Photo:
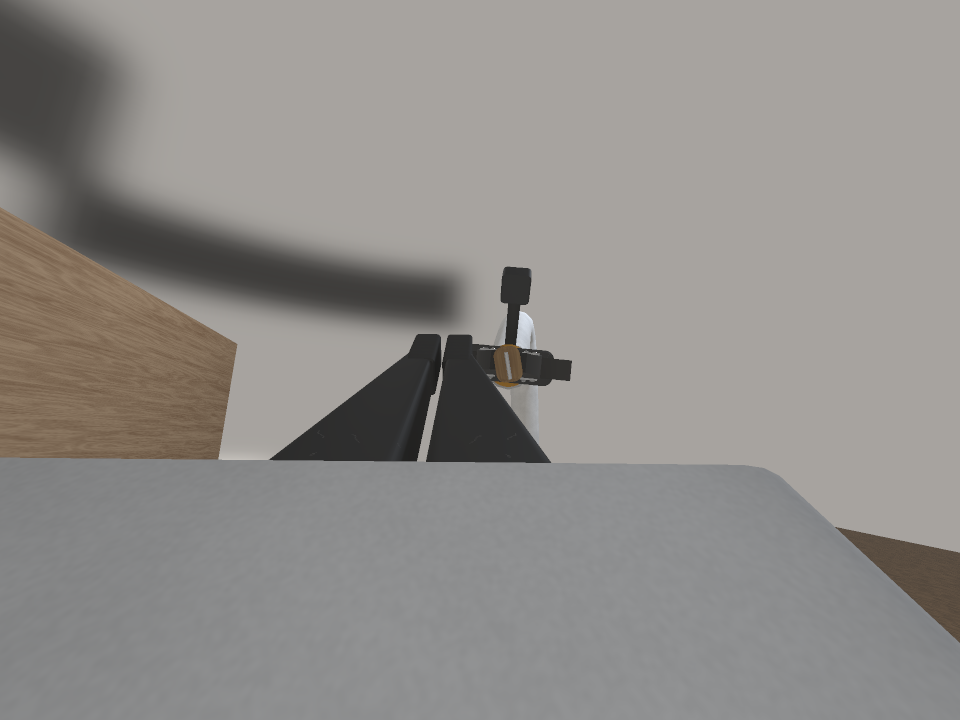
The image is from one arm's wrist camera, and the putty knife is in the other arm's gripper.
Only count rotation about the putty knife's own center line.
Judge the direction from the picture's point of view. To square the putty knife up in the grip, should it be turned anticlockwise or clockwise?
Clockwise

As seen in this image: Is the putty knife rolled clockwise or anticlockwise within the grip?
Anticlockwise
